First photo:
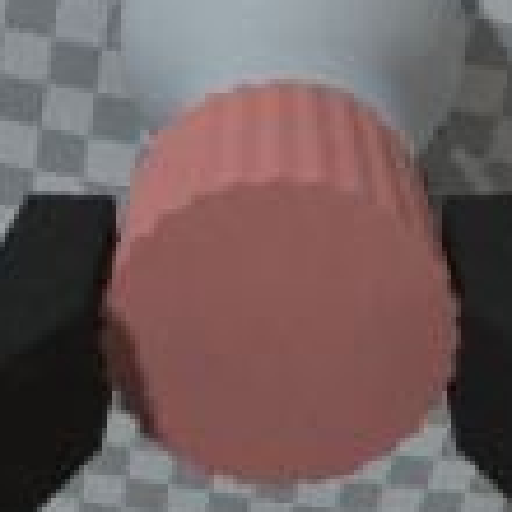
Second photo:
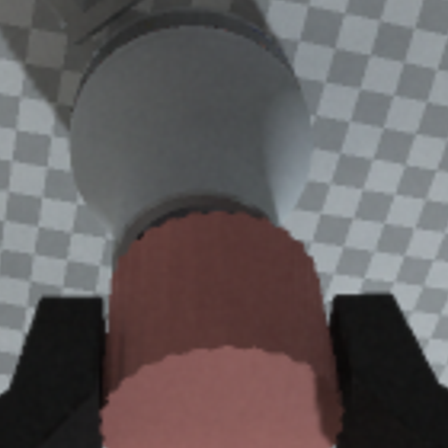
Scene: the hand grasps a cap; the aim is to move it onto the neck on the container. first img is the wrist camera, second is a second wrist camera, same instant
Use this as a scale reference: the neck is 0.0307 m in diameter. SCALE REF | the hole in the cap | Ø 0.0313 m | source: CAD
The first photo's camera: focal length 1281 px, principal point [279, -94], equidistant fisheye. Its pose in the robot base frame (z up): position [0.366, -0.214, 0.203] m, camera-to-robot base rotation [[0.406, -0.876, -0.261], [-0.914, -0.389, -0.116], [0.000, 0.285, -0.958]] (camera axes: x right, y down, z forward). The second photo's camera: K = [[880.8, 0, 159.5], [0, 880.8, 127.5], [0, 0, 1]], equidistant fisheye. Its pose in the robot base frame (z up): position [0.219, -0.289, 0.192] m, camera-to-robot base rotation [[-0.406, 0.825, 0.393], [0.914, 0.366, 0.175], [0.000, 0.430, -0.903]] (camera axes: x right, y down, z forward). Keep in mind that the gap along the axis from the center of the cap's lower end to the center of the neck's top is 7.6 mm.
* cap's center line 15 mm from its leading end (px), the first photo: [278, 277]

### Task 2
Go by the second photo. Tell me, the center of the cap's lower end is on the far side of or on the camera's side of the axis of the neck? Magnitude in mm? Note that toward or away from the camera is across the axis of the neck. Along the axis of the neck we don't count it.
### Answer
0.3 mm to the far side
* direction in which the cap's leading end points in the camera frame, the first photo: [-0.01, -0.18, 0.98]
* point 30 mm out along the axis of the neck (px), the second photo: [207, 382]
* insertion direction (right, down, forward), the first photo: [0.00, -0.29, 0.96]

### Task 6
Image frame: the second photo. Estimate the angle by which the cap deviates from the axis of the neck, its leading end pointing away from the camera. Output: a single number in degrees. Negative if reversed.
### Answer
-6

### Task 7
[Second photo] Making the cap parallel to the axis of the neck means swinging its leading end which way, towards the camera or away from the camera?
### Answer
away
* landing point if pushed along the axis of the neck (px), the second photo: [212, 268]
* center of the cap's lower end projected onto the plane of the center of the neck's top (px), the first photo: [277, 189]
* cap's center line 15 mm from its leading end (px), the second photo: [218, 358]
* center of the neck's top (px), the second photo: [199, 267]
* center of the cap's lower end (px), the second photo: [214, 293]
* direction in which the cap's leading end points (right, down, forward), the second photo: [0.01, -0.53, 0.85]
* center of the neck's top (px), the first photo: [295, 190]
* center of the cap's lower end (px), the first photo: [277, 220]

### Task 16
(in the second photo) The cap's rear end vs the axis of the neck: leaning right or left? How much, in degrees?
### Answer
1 degree left
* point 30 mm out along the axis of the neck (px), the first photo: [299, 331]

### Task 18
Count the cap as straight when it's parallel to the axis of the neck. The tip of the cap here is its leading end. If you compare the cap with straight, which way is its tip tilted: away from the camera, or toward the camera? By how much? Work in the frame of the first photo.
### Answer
Away from the camera, 6 degrees

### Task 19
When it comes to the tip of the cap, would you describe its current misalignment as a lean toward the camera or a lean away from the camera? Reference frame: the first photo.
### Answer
Away
